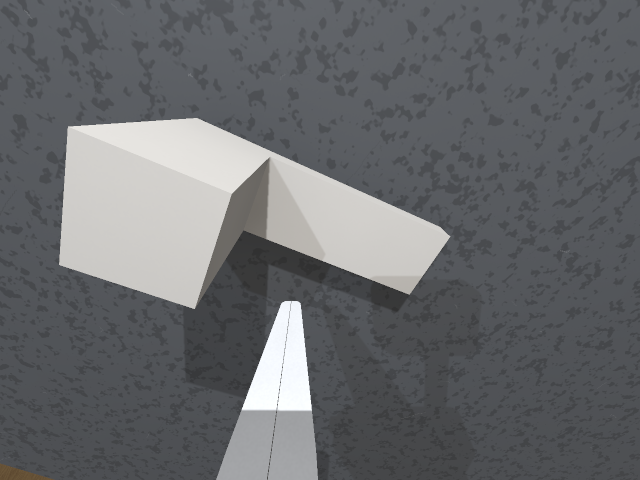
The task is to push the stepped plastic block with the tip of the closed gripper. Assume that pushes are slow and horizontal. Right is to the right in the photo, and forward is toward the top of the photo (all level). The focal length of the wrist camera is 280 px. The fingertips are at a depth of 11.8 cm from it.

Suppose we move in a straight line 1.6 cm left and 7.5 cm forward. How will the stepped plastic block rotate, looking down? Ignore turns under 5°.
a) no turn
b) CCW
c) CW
b

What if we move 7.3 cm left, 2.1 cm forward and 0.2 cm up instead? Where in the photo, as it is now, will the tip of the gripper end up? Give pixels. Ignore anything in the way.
(97, 262)

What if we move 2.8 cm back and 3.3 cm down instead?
(298, 307)

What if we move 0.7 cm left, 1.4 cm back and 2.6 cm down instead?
(282, 294)

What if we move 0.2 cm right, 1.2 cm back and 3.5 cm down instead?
(301, 281)

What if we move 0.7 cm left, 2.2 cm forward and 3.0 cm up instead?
(256, 307)

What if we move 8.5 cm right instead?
(492, 303)
